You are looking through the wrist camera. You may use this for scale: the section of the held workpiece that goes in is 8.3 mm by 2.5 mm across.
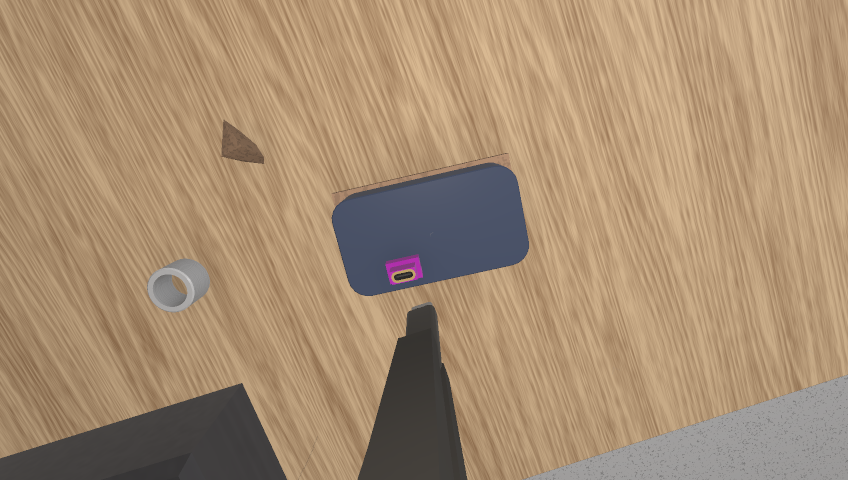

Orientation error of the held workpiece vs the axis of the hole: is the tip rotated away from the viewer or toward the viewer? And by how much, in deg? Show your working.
Tip at [421, 306]
10 mm back along its center line: [422, 318]
If it were straight, that would be at [421, 317]
The difference has a component of 1.1 px away from the viewer
At about 2.63 px/mm, that's 1.1 / 2.63 = 0.4 mm
Its back end leans asin(0.4 / 10) = 2° that way, so its tip points toward the viewer
So: toward, 2 degrees

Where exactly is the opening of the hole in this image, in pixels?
[403, 275]

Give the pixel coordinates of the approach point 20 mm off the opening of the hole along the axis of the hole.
[401, 290]

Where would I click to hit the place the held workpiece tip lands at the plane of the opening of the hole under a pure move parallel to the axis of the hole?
[422, 276]

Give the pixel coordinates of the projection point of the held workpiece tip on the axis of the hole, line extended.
[399, 305]
